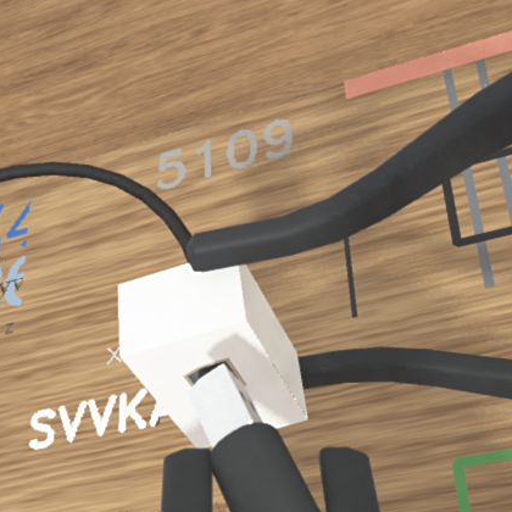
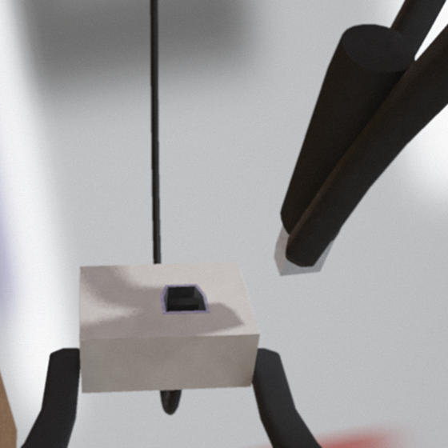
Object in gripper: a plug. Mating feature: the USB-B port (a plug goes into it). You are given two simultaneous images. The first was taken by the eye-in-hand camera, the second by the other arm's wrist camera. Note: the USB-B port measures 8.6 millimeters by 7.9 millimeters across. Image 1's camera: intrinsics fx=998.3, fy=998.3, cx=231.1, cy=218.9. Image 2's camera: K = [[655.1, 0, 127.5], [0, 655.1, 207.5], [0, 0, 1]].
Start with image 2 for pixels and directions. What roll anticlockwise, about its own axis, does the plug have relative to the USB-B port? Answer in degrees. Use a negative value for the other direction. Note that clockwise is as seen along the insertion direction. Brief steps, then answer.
Across its tip, its midline runs from (274, 261) to (313, 257)
Matched to the USB-B port, that would run from (274, 259) to (314, 258)
So it's rolled about 5° anticlockwise
Final answer: +5
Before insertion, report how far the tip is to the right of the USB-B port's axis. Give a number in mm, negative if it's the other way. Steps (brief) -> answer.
Tip at (294, 259), USB-B port at (183, 298)
Gap along the axis ≈ 15.4 mm
Pushed straight in, it lands at (283, 316)
Its miss has a component of 100.8 px to the right
Scale that way ≈ 4.77 px/mm
Offset = 100.8 / 4.77 = 21.1 mm
Final answer: +21.1
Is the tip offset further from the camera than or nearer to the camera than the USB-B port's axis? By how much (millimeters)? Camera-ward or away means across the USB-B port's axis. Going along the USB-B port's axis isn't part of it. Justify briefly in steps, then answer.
Image 2: tip at (294, 259), USB-B port at (183, 298)
Image 1: tip at (214, 386), USB-B port at (213, 378)
Let g be the gap along the axis, d the offset away from image 2's camera, and s the offset to the right in image 2
s ≈ 21.1 mm
In image 2 it looks 9.6 mm out along the axis: 0.74 g + 0.67 d - 0.07 s = 9.6
In image 1 it looks -0.1 mm across the axis (right is positive): -1.0 d - 0.04 s = -0.1
Solving: g = 15.6 mm, d = -0.7 mm
Final answer: nearer, 0.7 mm
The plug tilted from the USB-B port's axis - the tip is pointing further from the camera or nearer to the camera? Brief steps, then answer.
If it were straight, the plug would be seen about 53° from end-on
It's seen about 37° from end-on
Its rear end leans 53 - 37 = 16° nearer to the camera, so its tip points further from the camera
Final answer: further
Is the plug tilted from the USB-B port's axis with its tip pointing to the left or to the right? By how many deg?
left, 4 degrees
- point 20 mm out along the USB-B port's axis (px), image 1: (223, 478)
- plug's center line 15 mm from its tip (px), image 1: (251, 462)
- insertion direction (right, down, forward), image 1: [-0.09, -0.73, 0.67]
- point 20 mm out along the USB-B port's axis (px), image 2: (189, 223)
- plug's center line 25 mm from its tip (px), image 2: (327, 175)
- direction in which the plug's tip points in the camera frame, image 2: [-0.02, 0.62, 0.78]
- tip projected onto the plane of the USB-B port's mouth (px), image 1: (206, 308)
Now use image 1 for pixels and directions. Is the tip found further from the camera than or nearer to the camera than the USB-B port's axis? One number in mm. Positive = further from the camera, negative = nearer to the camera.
-21.1
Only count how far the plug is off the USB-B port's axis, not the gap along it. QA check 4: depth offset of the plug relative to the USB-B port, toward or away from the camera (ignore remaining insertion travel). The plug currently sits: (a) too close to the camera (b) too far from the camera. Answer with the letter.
a
